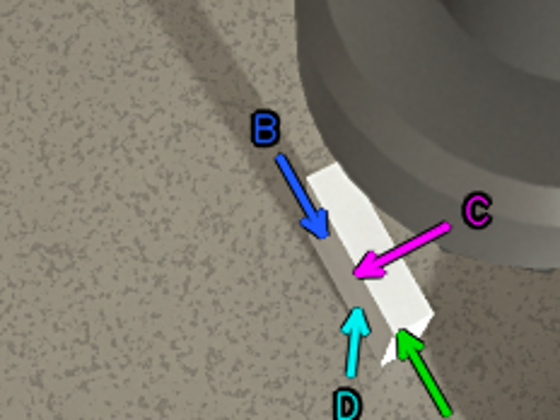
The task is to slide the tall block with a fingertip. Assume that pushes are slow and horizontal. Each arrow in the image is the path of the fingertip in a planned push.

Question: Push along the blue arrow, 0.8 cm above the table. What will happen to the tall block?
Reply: It slides along with almost no turn.
